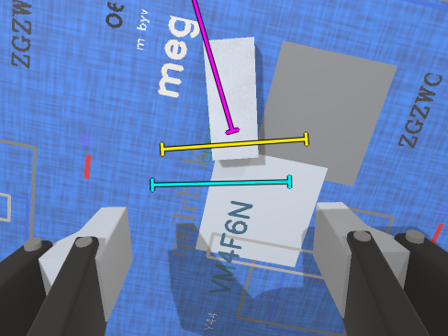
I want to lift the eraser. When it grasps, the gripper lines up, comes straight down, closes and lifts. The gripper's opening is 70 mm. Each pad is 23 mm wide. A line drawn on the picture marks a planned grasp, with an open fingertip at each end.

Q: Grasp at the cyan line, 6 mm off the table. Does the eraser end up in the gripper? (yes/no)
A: no
